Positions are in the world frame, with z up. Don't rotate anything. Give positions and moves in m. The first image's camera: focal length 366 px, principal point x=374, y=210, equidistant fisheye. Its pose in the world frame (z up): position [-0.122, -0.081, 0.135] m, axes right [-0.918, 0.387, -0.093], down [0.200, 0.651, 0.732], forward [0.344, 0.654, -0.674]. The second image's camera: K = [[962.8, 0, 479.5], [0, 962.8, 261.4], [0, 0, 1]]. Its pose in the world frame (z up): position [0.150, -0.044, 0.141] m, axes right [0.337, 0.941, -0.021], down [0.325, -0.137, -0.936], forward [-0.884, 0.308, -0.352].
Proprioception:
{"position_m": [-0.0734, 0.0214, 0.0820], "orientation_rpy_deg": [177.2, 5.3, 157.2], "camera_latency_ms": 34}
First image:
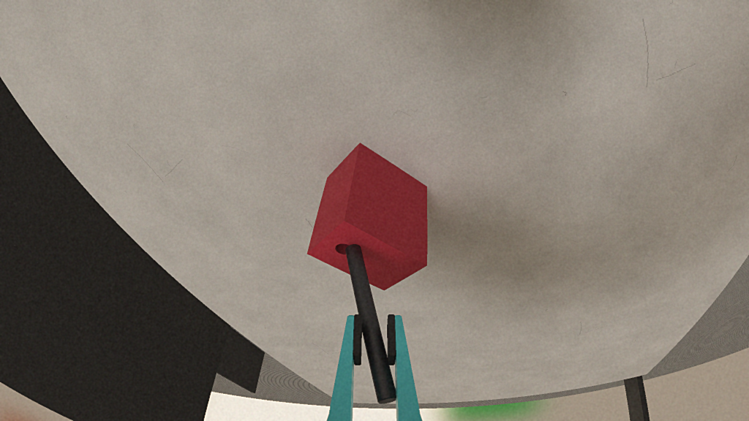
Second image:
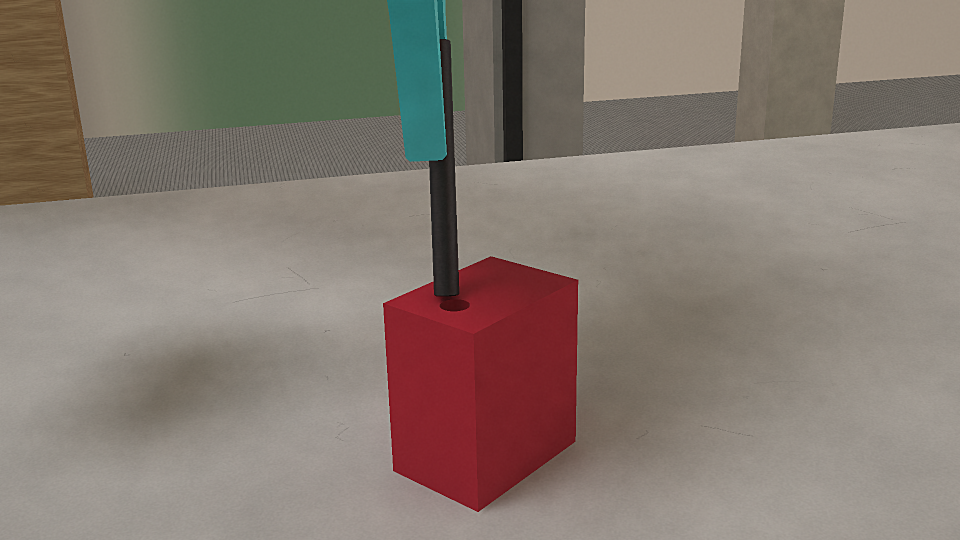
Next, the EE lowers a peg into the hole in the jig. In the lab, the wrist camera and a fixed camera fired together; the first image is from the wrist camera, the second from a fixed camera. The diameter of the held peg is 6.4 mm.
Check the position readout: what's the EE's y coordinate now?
0.0214
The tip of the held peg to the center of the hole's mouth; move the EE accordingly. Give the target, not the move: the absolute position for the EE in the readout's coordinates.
[-0.0689, 0.0220, 0.0810]
